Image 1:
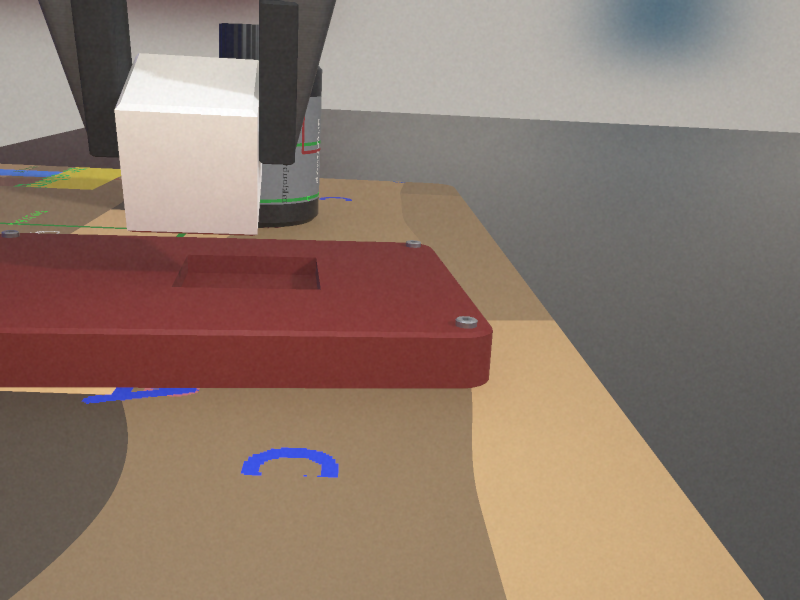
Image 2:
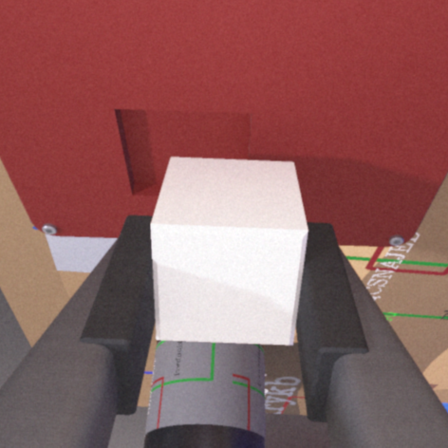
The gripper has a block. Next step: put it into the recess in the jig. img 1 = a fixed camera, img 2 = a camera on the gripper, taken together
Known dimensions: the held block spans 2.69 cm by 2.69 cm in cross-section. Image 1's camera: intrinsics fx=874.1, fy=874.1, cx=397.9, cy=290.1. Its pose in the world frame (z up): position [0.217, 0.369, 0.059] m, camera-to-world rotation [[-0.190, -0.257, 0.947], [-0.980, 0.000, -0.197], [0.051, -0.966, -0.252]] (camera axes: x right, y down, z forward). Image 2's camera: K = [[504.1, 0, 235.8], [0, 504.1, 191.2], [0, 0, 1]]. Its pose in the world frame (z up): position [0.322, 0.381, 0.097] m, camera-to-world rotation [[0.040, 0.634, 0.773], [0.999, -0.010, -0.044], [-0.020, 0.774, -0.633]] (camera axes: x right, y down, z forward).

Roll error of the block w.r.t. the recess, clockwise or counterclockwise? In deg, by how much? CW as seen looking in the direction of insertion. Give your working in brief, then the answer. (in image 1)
Across its leading end, its midline runs from (141, 201) to (255, 205)
Matched to the recess, that would run from (141, 201) to (255, 205)
So it's rolled about 0°
Final answer: 0°
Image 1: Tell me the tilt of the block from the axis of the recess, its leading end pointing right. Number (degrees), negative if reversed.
+1
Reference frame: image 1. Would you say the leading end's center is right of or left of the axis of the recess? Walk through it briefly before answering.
Leading end at (198, 203), recess at (249, 271)
Gap along the axis ≈ 15.1 mm
Pushed straight in, it lands at (199, 269)
Its miss has a component of 50.5 px left
Scale that way ≈ 4.46 px/mm
Offset = 50.5 / 4.46 = 11.3 mm
Final answer: Left
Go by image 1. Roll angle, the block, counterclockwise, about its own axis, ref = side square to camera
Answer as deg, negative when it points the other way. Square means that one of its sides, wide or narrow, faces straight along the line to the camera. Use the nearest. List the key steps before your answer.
Across its leading end, its midline runs from (141, 201) to (255, 205)
Square to the camera, that would run from (141, 204) to (255, 202)
So it's rolled about 7° clockwise
Final answer: -7
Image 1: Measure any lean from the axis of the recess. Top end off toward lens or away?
toward
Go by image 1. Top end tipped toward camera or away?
toward
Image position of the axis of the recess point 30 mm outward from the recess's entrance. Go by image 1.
(251, 138)
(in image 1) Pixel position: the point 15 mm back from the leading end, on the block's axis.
(196, 143)
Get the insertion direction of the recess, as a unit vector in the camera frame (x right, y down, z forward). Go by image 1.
[-0.05, 0.97, 0.25]
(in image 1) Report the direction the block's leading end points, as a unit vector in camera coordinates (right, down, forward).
[-0.10, 0.80, 0.59]
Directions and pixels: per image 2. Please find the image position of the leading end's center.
(230, 210)
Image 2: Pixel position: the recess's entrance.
(186, 158)
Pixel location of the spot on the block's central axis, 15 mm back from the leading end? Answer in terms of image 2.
(228, 247)
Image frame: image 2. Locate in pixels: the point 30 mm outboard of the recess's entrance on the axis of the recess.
(174, 261)
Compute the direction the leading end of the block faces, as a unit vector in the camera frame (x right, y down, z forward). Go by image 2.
[0.01, -0.48, 0.88]
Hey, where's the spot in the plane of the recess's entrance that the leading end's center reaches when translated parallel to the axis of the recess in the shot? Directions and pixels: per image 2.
(231, 162)
